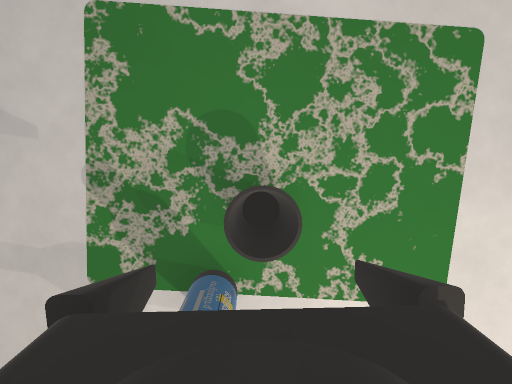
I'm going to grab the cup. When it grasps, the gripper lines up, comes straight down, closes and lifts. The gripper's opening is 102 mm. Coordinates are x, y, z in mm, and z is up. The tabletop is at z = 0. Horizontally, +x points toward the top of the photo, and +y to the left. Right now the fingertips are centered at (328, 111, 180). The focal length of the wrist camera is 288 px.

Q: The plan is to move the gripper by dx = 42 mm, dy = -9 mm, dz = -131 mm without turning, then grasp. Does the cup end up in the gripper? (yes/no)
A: no

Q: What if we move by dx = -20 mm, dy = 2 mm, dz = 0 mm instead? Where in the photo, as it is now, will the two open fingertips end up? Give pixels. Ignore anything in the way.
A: (153, 311) and (349, 306)

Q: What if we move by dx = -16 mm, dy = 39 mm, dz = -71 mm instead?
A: (137, 256) and (270, 253)
